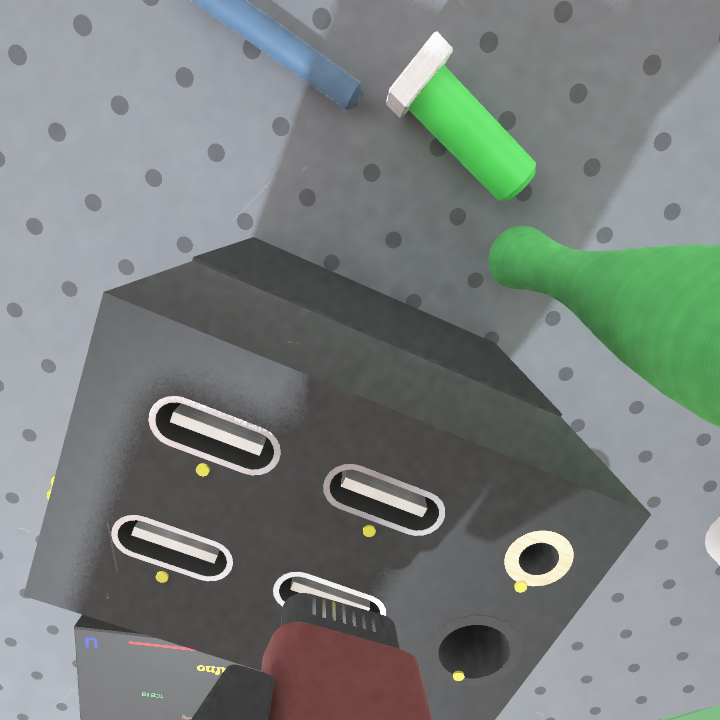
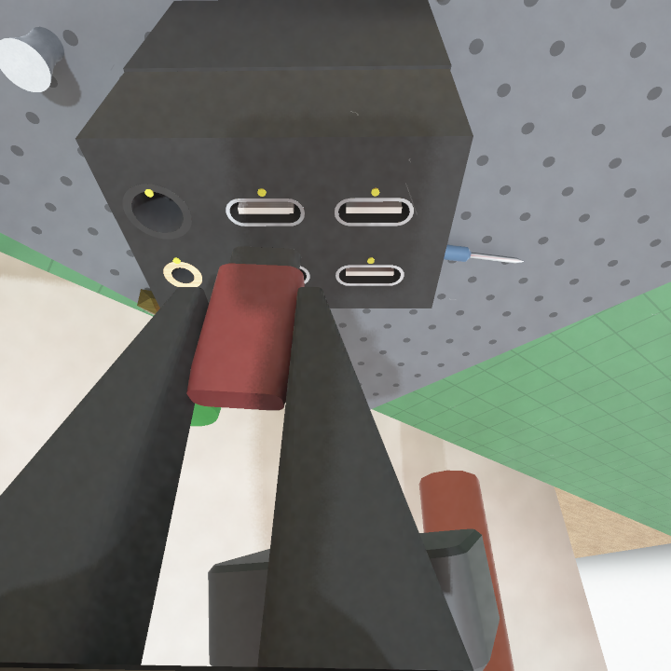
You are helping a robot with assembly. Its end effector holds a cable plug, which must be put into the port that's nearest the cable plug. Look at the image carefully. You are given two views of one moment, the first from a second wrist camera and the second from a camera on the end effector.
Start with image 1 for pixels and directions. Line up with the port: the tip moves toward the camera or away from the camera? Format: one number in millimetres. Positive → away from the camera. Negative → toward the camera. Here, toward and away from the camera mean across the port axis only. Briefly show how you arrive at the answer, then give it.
Image 1: tip at (339, 619), port at (330, 602)
Image 2: tip at (266, 254), port at (265, 212)
Let g be the gap along the axis, d the offset away from image 1's camera, and s the offset to the right in image 1
s ≈ 1.7 mm
In image 1 it looks 2.1 mm out along the axis: 0.72 g + 0.69 d - 0.01 s = 2.1
In image 2 it looks 10.1 mm out along the axis: 0.61 g - 0.64 d + 0.47 s = 10.1
Solving: g = 8.8 mm, d = -6.1 mm
Answer: 6.1
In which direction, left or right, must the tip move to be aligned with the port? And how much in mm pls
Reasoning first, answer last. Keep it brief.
Tip at (339, 619), port at (330, 602)
Gap along the axis ≈ 8.8 mm
Pushed straight in, it lands at (342, 574)
Its miss has a component of 10.0 px right
Scale that way ≈ 5.95 px/mm
Offset = 10.0 / 5.95 = 1.7 mm
Answer: left, 1.7 mm
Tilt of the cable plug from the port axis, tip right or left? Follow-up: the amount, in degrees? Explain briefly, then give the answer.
Tip at (339, 619)
10 mm back along its center line: (343, 681)
If it were straight, that would be at (336, 685)
The difference has a component of 7.0 px right
At about 7.82 px/mm, that's 7.0 / 7.82 = 0.9 mm
Its tail end leans asin(0.9 / 10) = 5° that way, so its tip points left
Answer: left, 5°
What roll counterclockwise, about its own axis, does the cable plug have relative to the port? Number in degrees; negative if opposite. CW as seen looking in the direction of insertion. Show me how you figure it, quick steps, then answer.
Across its tip, its midline runs from (284, 603) to (392, 634)
Matched to the port, that would run from (284, 603) to (392, 634)
So it's rolled about 0°
Answer: 0
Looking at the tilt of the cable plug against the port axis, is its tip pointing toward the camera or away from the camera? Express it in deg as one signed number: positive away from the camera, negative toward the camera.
4
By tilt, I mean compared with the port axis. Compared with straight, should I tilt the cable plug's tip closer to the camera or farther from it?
Closer to the camera.
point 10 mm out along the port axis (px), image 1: (325, 656)
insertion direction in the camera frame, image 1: [0.00, -0.32, 0.95]
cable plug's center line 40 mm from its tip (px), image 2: (236, 399)
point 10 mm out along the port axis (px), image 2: (260, 238)
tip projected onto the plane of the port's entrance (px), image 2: (270, 232)
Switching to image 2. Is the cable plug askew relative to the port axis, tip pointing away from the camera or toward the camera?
toward
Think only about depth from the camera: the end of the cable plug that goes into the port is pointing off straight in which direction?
Toward the camera
